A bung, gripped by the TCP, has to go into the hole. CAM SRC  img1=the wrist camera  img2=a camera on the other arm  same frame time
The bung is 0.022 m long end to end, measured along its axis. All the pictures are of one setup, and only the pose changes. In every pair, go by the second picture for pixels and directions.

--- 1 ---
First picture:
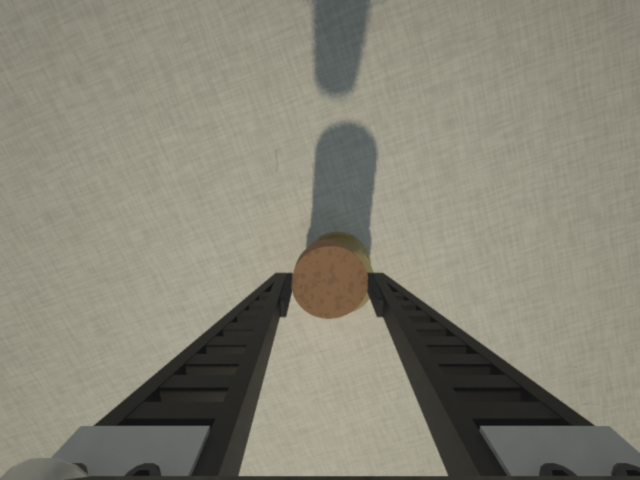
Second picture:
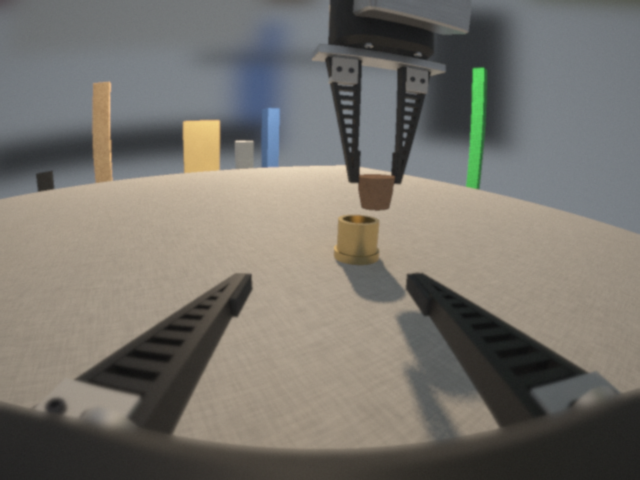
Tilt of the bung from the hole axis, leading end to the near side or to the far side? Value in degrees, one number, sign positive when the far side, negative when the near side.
1.0

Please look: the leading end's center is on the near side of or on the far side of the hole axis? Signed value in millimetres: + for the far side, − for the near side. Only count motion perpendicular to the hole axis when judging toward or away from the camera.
-9.3

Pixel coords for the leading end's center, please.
(375, 207)

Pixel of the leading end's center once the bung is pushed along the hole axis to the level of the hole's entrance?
(374, 223)

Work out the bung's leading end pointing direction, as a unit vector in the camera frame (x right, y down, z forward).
[0.02, 0.95, 0.32]

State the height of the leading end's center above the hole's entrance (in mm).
11.8

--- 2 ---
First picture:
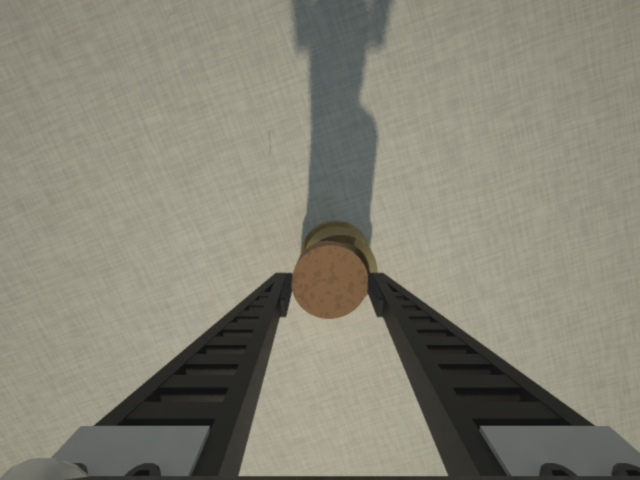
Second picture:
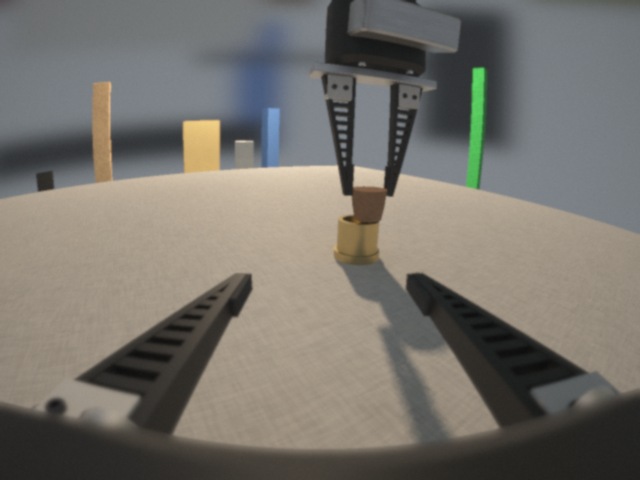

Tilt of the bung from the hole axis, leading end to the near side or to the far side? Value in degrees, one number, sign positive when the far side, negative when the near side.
0.5

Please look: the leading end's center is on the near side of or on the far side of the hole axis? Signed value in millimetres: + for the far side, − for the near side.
-1.1

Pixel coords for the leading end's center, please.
(367, 218)

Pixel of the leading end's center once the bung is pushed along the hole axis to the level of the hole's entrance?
(367, 220)

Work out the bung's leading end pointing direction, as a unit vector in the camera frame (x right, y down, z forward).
[-0.01, 0.95, 0.32]

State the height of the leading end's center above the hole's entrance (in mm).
1.3

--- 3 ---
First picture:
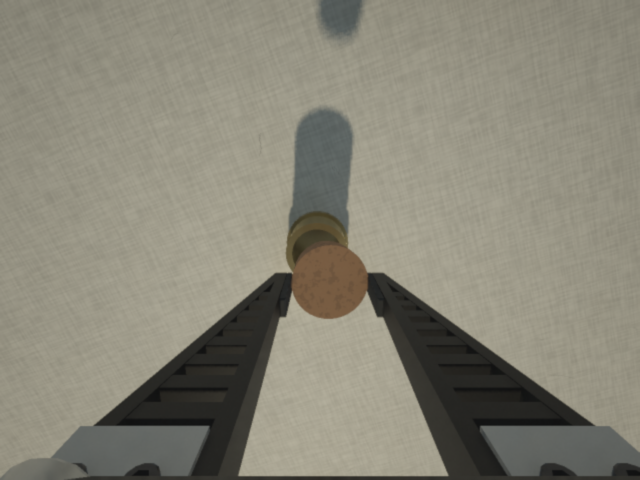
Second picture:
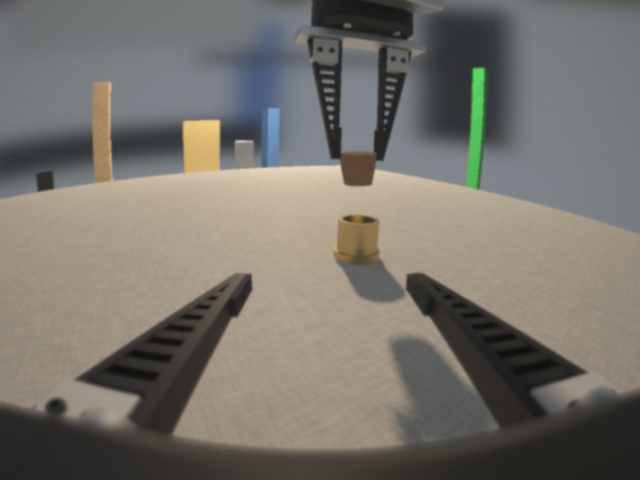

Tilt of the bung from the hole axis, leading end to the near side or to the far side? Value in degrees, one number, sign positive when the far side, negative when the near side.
3.6

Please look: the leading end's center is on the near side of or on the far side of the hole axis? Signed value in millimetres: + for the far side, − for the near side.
-3.7

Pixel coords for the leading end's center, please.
(358, 183)

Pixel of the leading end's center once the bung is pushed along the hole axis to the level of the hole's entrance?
(355, 220)

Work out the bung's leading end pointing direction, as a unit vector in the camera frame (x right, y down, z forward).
[0.03, 0.93, 0.36]

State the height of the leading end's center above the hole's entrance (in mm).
27.1

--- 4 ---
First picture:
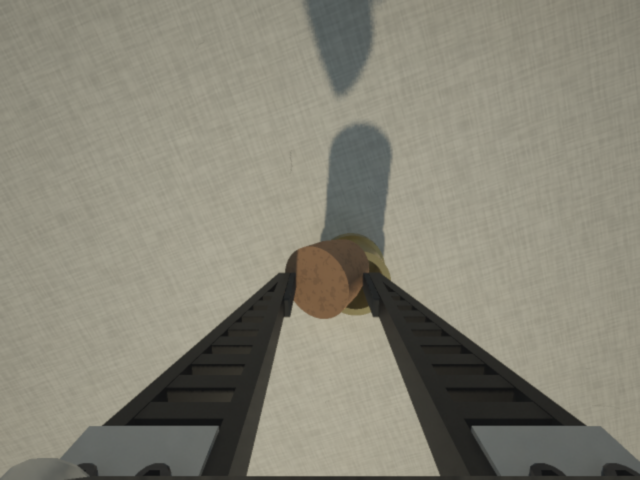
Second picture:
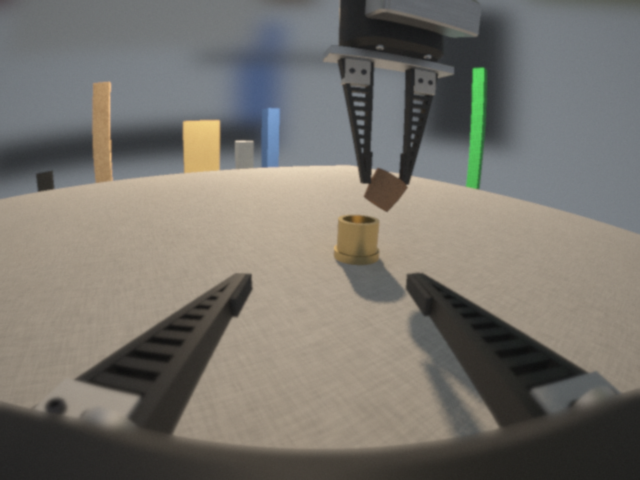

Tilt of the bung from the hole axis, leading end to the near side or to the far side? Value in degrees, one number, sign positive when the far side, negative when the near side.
-15.8

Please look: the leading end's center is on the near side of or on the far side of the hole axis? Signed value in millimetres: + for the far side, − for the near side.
-10.7

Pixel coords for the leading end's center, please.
(375, 204)

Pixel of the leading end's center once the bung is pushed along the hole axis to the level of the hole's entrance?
(373, 224)

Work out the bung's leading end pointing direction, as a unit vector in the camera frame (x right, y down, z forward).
[-0.54, 0.83, 0.11]

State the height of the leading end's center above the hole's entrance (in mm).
14.3

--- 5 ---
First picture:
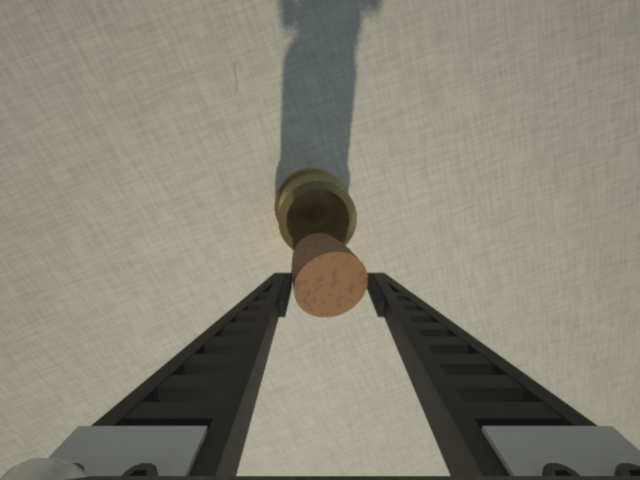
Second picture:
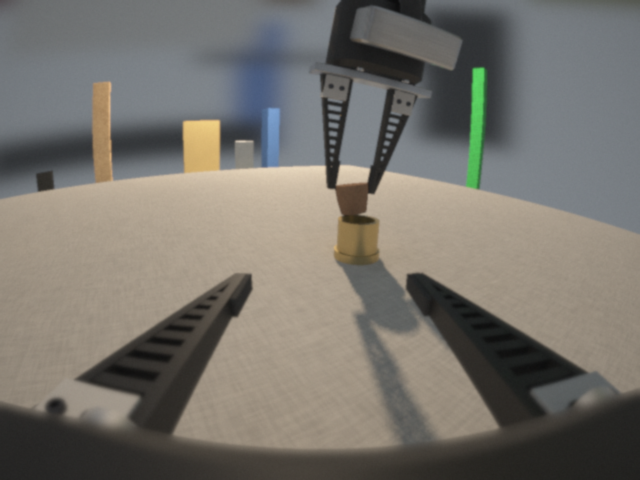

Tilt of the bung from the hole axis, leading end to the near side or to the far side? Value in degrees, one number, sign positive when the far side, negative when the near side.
-3.4

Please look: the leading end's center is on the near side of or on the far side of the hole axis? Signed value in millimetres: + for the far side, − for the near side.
13.6

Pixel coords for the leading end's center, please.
(353, 212)

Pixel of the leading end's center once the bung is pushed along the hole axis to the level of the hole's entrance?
(353, 214)

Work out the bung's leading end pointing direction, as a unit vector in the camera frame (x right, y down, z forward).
[0.11, 0.97, 0.23]

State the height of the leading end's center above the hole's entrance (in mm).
1.8
